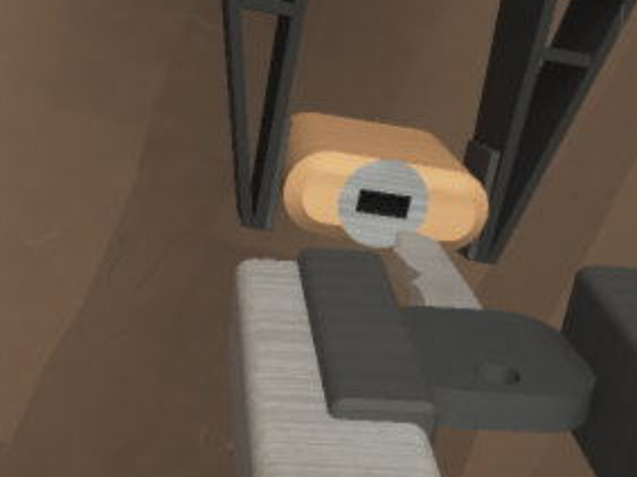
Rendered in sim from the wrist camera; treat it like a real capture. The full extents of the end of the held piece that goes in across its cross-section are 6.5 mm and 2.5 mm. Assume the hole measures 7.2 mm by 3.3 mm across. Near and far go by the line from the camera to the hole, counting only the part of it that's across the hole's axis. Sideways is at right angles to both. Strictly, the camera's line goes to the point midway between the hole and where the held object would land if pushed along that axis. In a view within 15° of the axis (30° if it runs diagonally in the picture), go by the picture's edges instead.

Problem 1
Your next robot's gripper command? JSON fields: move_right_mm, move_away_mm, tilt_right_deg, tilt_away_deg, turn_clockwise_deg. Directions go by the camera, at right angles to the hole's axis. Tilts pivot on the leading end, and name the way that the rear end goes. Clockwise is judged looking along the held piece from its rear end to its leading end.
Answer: {"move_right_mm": 0.1, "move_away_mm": 0.1, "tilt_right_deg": 0, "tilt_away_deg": 0, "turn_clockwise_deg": 5}
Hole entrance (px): (383, 204)
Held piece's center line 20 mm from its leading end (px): (440, 302)
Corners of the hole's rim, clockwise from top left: (360, 188), (411, 196), (406, 219), (354, 211)
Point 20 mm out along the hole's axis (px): (413, 254)
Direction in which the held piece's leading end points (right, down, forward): [-0.05, -0.39, 0.92]
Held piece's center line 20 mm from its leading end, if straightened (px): (440, 302)
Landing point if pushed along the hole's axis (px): (382, 203)
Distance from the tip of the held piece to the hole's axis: 0 mm
